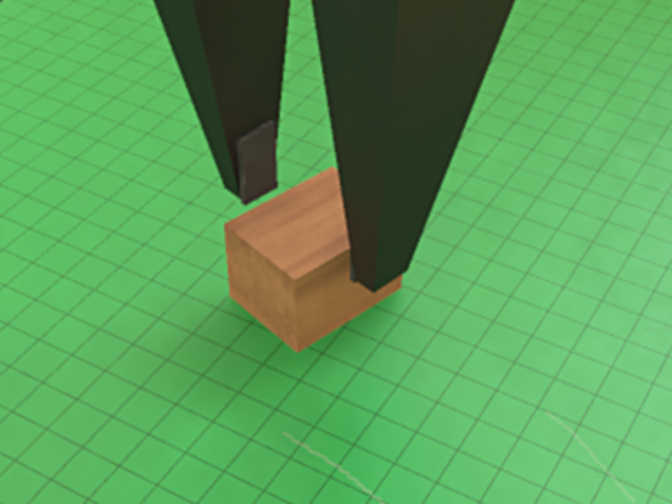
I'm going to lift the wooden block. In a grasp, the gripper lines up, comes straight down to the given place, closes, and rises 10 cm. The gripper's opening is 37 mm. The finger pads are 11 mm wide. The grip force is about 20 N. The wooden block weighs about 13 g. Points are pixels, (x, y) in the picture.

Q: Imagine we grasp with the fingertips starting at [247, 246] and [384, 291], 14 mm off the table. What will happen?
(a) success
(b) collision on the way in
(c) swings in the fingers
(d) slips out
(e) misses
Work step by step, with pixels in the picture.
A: Way in: a finger hits the wooden block at [229, 228].
Answer: b
